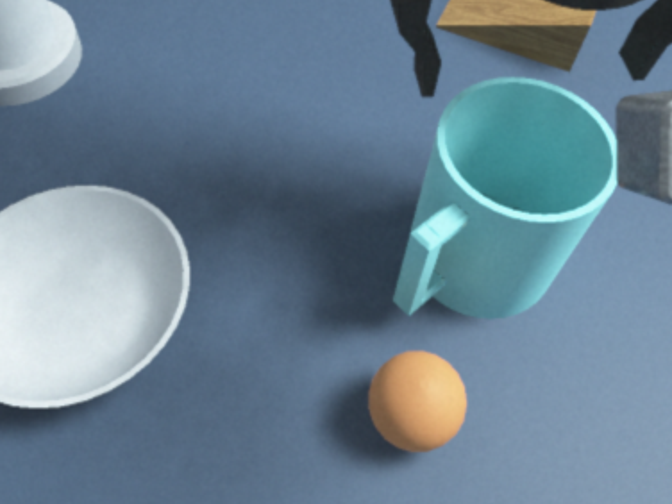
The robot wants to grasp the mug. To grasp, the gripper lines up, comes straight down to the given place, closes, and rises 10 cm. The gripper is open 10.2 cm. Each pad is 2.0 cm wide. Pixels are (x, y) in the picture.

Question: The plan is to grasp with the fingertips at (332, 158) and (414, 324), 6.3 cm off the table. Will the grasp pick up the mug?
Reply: No.
